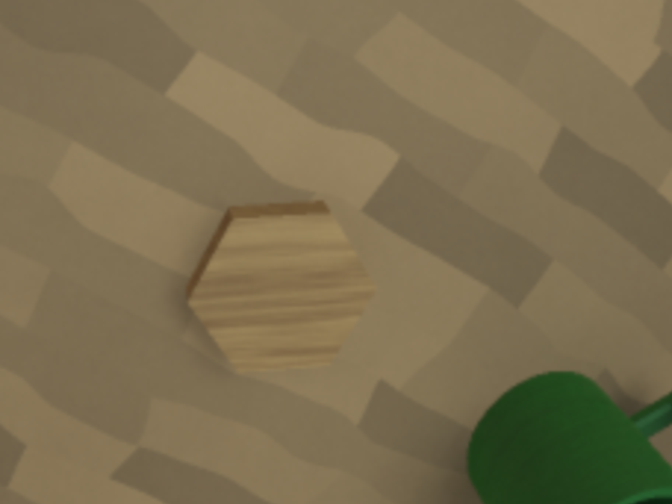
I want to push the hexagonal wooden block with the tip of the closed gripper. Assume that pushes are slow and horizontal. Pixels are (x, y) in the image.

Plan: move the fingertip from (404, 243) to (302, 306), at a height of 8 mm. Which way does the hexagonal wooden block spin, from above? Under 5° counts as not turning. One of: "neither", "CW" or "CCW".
CW
